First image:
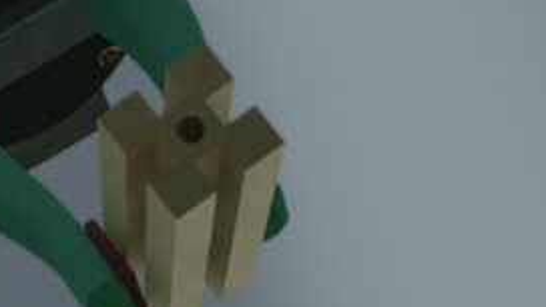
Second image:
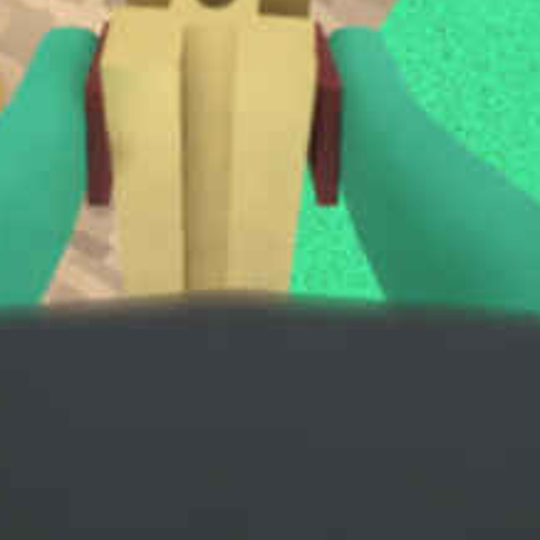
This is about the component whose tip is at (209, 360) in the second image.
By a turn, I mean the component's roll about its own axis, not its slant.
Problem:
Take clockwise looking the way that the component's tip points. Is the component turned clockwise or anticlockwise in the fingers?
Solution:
Clockwise
